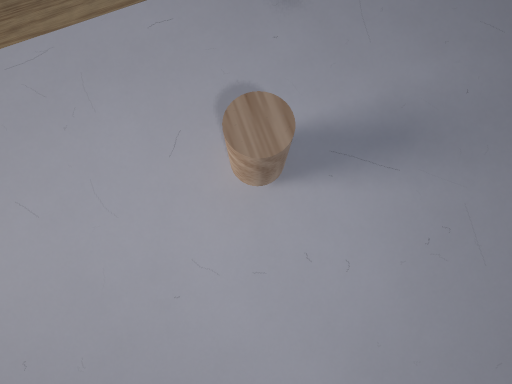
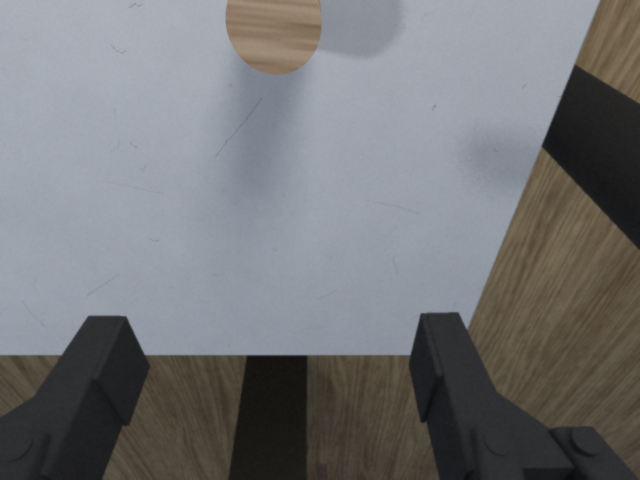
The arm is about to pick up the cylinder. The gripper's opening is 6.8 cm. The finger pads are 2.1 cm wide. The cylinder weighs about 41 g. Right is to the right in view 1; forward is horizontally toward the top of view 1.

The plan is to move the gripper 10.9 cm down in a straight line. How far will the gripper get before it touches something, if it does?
All the way
